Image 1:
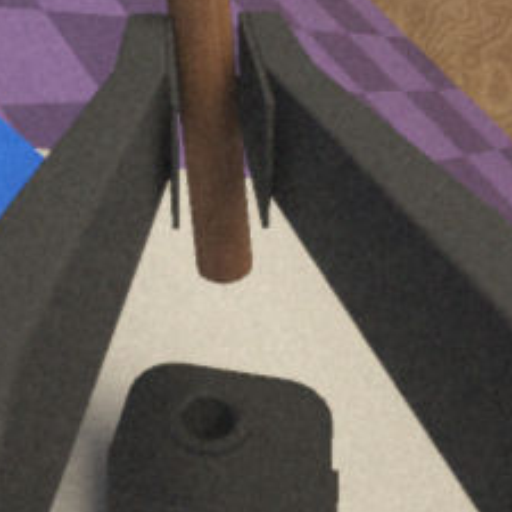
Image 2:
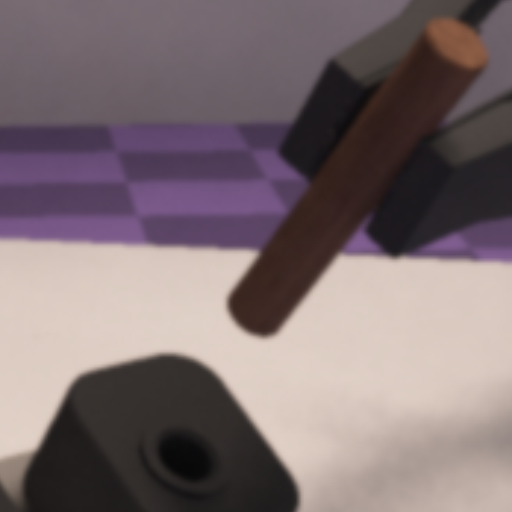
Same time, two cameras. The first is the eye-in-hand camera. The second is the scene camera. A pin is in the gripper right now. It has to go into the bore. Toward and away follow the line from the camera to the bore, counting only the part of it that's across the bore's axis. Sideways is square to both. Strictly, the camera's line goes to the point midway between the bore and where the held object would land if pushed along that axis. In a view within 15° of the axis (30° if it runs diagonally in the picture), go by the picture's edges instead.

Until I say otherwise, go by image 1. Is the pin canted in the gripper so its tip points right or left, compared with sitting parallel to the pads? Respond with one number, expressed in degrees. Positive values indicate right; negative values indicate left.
5

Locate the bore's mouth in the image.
(208, 413)

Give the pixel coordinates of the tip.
(224, 267)

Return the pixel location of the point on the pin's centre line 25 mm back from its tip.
(213, 157)

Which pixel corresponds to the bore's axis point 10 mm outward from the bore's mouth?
(209, 376)

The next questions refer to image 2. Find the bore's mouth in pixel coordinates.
(187, 455)

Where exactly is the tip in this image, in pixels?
(252, 314)

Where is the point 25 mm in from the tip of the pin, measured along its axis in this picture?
(320, 225)

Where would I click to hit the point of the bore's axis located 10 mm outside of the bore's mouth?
(207, 421)

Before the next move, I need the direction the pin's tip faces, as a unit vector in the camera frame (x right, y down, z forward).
[-0.41, 0.50, 0.76]

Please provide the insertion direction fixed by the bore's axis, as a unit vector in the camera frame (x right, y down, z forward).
[-0.35, 0.57, 0.74]

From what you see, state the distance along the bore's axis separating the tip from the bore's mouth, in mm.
36.9

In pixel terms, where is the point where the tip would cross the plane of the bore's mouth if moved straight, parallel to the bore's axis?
(174, 445)

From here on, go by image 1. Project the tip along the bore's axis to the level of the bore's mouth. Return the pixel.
(222, 411)

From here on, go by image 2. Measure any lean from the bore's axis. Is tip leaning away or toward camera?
away

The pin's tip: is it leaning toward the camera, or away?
away
